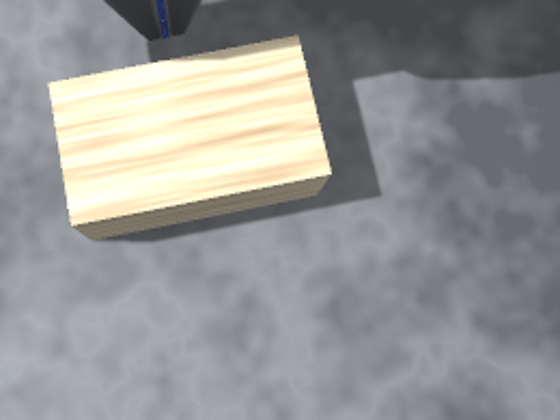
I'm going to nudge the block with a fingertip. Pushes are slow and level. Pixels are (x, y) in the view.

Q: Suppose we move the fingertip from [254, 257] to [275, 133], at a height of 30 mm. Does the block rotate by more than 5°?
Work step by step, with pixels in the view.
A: In the view, it goes mostly up.
The center of mass is at [190, 142]. Projected to the push's height, it's at [188, 133].
The push's line passes right of the center of mass.
Pushing up, right of the center of mass, turns it counterclockwise.
Answer: Yes.
